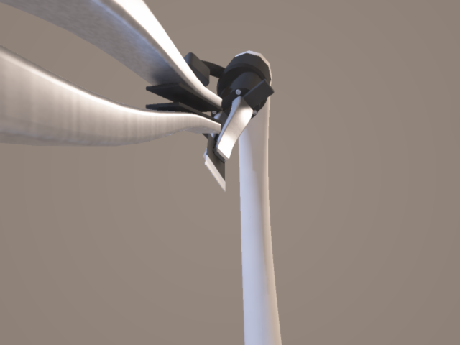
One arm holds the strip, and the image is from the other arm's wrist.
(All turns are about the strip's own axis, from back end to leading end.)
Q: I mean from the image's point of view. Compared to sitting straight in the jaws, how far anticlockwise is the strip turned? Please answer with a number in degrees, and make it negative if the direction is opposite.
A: -17
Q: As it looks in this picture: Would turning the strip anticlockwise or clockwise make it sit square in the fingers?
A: Anticlockwise
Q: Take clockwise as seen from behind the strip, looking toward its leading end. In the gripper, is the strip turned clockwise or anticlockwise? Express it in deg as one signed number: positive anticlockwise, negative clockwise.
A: 17
